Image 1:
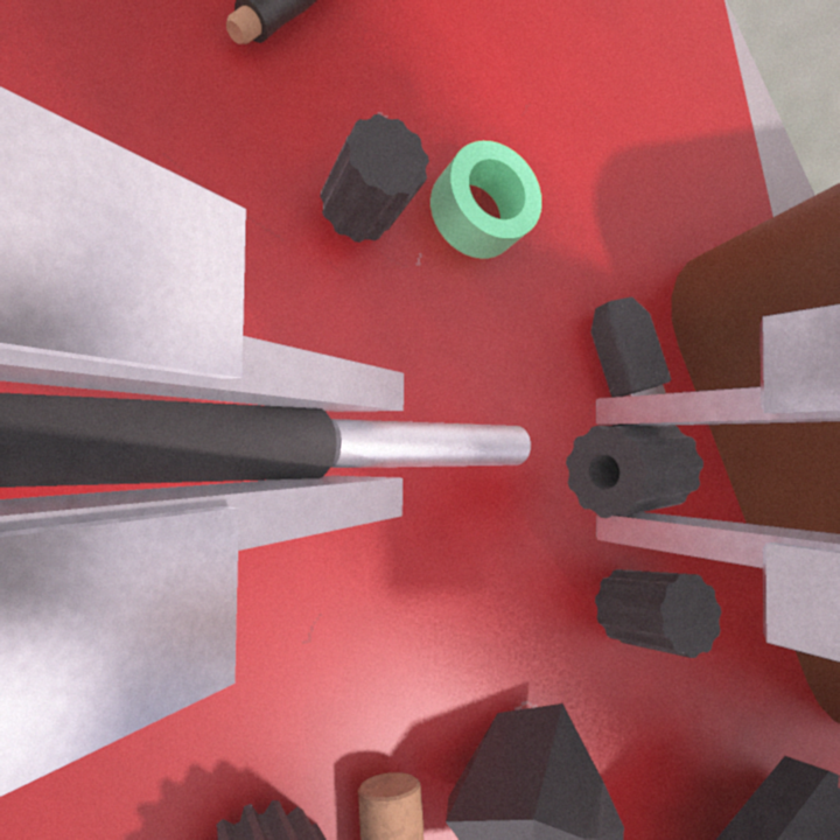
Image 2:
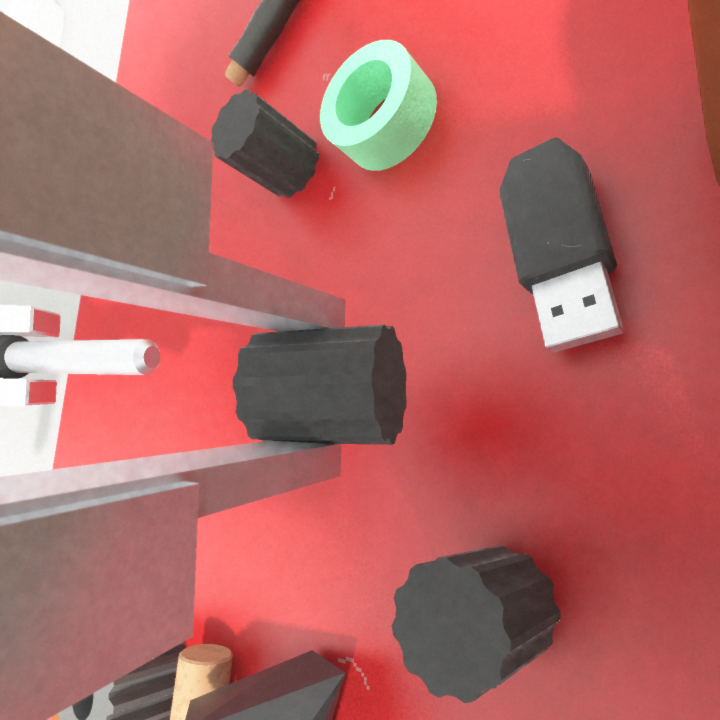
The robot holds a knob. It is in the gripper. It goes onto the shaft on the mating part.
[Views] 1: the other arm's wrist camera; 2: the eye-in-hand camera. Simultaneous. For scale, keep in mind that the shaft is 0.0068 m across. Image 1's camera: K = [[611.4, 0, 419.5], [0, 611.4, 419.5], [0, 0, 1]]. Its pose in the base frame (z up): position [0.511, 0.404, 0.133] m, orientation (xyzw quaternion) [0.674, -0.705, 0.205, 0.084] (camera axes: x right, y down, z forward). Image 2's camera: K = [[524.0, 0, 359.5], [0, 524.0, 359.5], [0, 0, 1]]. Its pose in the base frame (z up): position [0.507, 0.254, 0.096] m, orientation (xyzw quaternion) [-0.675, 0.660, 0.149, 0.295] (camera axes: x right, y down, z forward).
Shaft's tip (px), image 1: [521, 445]
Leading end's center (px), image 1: [604, 471]
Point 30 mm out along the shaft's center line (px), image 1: [623, 446]
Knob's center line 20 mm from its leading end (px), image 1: [655, 465]
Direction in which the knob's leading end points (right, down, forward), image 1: [-0.77, 0.01, -0.64]
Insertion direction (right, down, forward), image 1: [-0.80, -0.03, -0.60]
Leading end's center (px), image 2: [264, 387]
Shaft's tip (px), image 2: [152, 357]
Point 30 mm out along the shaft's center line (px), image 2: [289, 357]
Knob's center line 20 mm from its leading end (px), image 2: [375, 384]
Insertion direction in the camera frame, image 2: [-0.92, 0.00, 0.40]
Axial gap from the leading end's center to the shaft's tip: 24.6 mm
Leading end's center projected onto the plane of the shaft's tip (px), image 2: [154, 384]
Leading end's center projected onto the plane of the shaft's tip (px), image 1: [517, 474]

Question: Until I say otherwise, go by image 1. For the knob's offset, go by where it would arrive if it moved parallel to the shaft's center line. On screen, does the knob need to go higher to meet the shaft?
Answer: Yes

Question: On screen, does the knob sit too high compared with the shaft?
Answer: No

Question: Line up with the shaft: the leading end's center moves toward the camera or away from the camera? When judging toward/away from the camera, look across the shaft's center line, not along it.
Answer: Toward

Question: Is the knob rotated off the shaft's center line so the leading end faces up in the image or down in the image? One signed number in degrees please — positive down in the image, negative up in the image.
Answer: 3

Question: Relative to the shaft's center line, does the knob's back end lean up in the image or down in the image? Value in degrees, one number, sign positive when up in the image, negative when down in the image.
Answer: 3

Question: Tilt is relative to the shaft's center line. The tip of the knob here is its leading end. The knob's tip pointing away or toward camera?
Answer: toward

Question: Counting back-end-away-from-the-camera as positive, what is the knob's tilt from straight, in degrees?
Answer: 3 degrees
